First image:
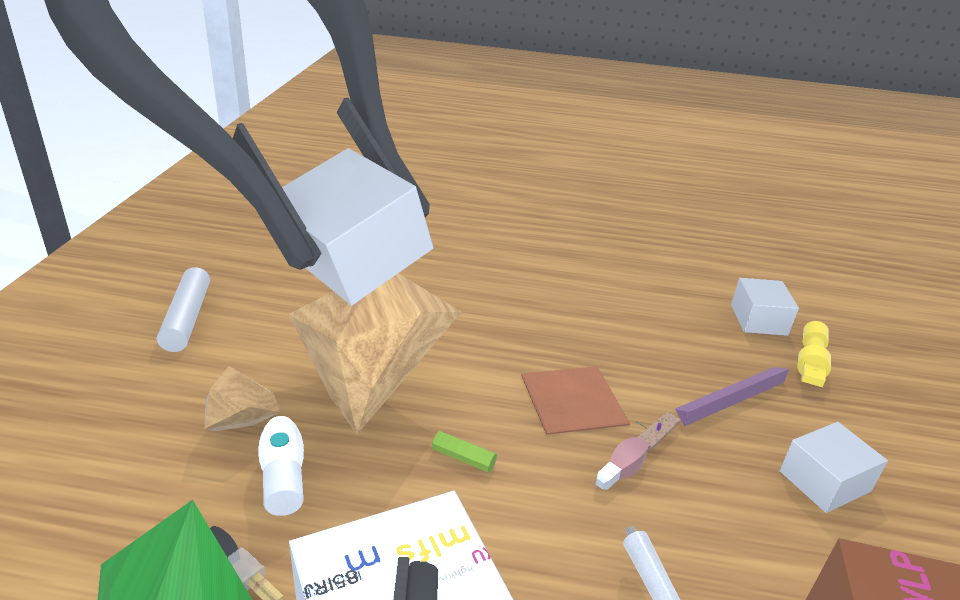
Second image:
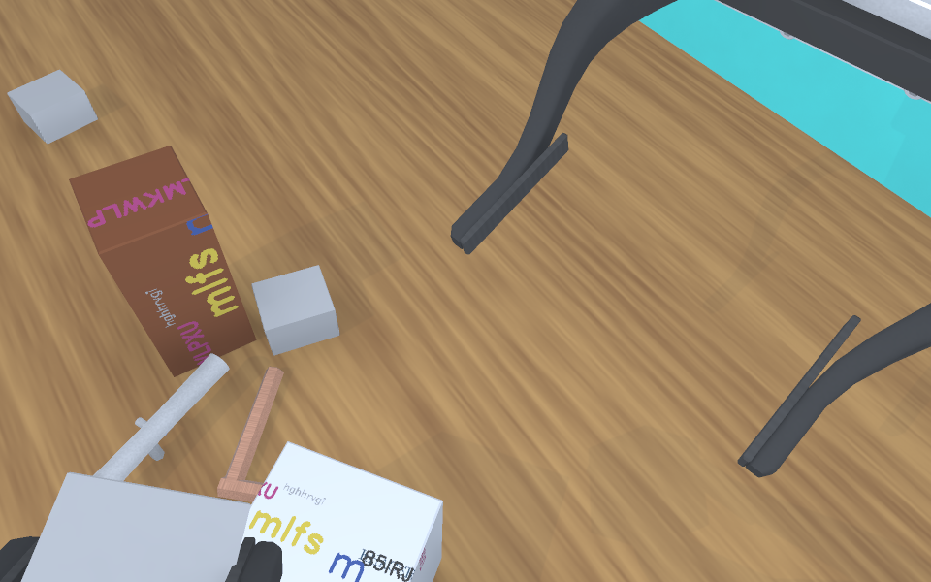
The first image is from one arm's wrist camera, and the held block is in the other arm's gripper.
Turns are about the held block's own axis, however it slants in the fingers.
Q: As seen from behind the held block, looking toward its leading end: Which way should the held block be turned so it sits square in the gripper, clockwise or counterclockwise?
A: Counterclockwise
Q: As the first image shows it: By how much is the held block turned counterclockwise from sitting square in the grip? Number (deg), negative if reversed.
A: 16.1
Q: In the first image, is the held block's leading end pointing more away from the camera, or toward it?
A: Toward
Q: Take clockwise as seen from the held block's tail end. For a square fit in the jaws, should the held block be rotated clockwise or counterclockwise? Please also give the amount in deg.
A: Counterclockwise, 16.1°
